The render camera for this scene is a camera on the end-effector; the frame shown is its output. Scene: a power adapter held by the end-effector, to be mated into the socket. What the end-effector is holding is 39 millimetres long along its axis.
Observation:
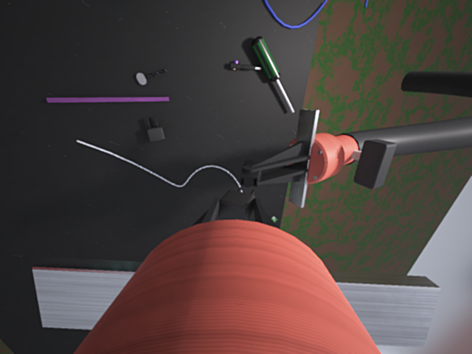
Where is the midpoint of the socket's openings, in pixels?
(248, 181)
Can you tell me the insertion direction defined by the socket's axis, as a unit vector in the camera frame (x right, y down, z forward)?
[0.17, -0.35, 0.92]
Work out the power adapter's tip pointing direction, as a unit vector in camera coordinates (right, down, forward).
[0.35, -0.35, 0.87]
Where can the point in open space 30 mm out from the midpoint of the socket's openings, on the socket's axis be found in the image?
(244, 195)
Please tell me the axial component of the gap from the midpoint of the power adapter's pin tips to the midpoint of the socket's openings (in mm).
12
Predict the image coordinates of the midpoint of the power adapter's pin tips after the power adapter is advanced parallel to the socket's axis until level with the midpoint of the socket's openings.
(248, 185)
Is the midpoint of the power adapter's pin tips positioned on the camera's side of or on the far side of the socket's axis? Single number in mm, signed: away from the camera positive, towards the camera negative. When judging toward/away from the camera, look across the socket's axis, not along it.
4
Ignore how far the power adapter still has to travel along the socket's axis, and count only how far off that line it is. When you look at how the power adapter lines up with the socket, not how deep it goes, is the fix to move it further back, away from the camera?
No
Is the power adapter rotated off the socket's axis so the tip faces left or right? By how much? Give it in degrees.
10° right
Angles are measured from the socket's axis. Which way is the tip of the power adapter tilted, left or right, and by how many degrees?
Right, 10 degrees
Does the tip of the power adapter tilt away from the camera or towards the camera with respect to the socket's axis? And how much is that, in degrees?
3° towards
